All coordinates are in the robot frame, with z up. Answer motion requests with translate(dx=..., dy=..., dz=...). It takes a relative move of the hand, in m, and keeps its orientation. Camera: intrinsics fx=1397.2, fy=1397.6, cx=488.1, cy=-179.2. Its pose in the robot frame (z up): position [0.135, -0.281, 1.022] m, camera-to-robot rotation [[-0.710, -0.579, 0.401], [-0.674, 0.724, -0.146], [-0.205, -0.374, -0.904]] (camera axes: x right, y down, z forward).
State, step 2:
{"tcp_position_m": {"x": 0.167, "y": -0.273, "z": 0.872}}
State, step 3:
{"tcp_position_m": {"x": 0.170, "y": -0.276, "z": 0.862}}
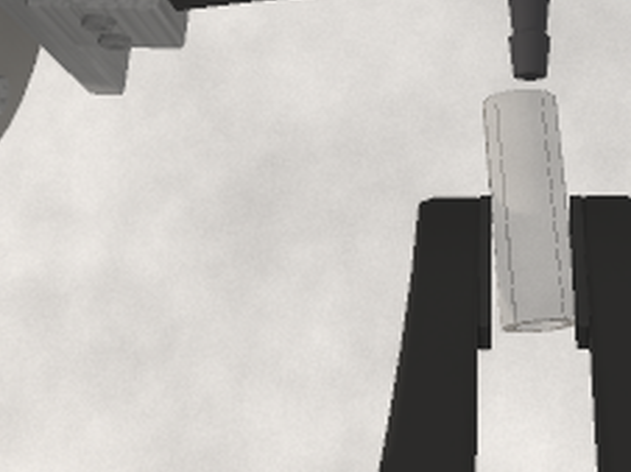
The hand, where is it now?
{"x": 0.170, "y": -0.276, "z": 0.862}

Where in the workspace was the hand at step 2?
{"x": 0.167, "y": -0.273, "z": 0.872}
